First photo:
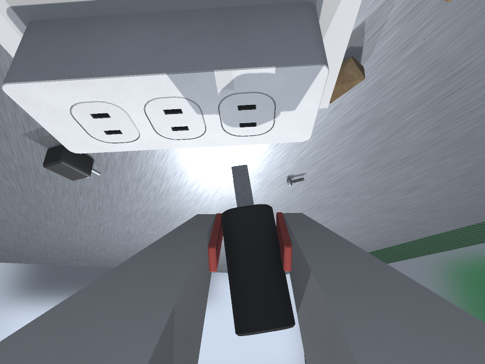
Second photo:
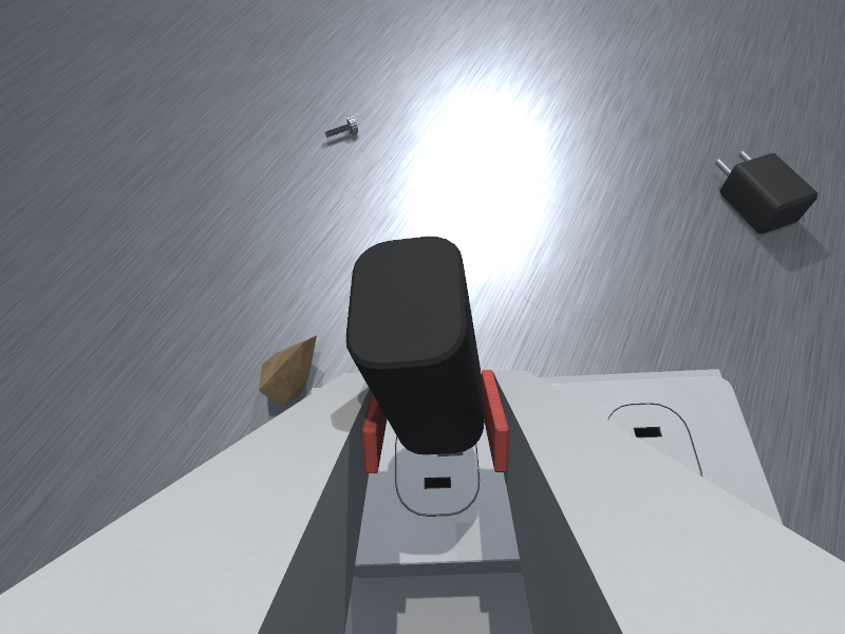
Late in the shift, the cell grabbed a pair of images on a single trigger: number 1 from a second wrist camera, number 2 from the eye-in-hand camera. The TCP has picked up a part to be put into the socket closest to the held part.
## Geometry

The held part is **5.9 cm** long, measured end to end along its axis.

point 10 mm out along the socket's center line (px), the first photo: (248, 134)
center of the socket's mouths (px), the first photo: (247, 116)
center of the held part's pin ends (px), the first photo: (239, 172)
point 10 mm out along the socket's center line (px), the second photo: (435, 452)
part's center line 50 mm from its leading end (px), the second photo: (415, 325)
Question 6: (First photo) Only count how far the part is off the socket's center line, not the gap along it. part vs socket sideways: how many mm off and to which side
4.3 mm, left
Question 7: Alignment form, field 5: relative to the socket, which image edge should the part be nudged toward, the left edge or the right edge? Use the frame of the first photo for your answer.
Right edge
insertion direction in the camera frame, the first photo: [-0.03, -0.90, 0.43]
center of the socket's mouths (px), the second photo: (436, 461)
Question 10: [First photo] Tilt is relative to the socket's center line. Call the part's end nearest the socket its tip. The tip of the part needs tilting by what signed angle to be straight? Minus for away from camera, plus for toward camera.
-3°
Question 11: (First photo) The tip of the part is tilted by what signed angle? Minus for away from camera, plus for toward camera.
+3°
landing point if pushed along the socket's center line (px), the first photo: (238, 117)
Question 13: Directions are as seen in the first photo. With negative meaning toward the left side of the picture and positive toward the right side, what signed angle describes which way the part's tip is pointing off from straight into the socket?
-7°
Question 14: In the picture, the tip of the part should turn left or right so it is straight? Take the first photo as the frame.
right
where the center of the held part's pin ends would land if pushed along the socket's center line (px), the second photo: (450, 460)
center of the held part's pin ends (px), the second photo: (450, 429)
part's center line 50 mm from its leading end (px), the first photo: (260, 299)
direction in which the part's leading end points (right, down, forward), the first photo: [-0.15, -0.91, 0.39]
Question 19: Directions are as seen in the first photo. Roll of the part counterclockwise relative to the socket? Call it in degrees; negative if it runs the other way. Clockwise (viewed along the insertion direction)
-1
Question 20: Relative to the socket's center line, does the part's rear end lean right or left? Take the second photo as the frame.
left
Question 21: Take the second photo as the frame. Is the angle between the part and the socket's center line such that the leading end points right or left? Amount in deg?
right, 7°
